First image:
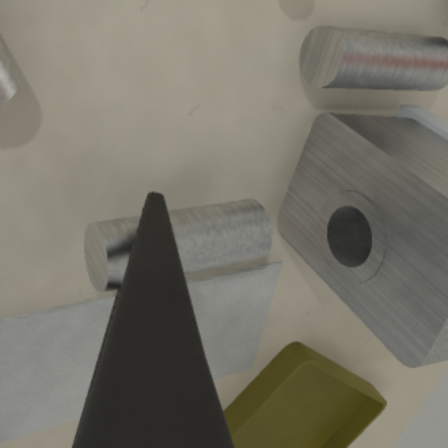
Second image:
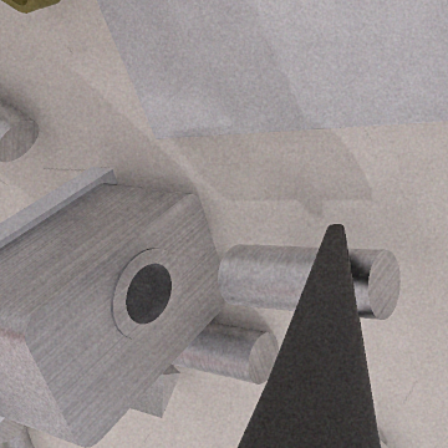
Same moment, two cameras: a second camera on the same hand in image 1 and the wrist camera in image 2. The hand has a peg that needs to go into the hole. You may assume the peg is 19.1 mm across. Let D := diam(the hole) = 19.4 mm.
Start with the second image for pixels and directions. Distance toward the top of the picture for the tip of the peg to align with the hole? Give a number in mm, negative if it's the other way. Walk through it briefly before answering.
Tip at [239, 274], hole at [149, 293]
Gap along the axis ≈ 28.2 mm
Pushed straight in, it lands at [170, 261]
Its miss has a component of 35.5 px toward the top of the picture
Scale that way ≈ 3.15 px/mm
Offset = 35.5 / 3.15 = 11.3 mm
Final answer: -11.3
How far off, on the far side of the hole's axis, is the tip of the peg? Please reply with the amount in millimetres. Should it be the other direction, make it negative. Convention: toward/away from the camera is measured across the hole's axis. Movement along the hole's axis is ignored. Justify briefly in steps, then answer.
The second image: tip at [239, 274], hole at [149, 293]
The first image: tip at [254, 229], hole at [348, 236]
Let g be the gap along the axis, d the offset away from the second image's camera, and s the offset downward in the second image
s ≈ -11.3 mm
In the second image it looks 24.1 mm out along the axis: 0.73 g + 0.68 d + 0.02 s = 24.1
In the first image it looks -4.3 mm across the axis (down is positive): -1.0 d - 0.09 s = -4.3
Solving: g = 28.4 mm, d = 5.3 mm
Final answer: 5.3
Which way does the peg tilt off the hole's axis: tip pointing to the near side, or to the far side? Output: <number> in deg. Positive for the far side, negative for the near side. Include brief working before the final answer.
If it were straight, the peg would be seen about 54° from end-on
It's seen about 49° from end-on
Its rear end leans 54 - 49 = 5° to the near side, so its tip points to the far side
Final answer: 5
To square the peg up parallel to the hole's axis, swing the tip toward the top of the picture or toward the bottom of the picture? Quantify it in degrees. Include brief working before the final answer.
Tip at [239, 274]
50 mm back along its center line: [377, 284]
If it were straight, that would be at [382, 301]
The difference has a component of 15.4 px toward the top of the picture
At about 3.64 px/mm, that's 15.4 / 3.64 = 4.2 mm
Its rear end leans asin(4.2 / 50) = 5° that way, so its tip points toward the bottom of the picture
Final answer: up, 5 deg
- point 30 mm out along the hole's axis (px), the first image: [274, 241]
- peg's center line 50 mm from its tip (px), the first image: [103, 256]
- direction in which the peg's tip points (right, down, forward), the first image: [0.88, -0.07, 0.46]
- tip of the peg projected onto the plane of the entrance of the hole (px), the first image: [321, 225]
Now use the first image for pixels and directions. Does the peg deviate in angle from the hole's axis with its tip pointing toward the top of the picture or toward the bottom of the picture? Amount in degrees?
up, 6 deg
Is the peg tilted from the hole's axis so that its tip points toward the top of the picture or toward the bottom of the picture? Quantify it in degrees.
up, 6 deg
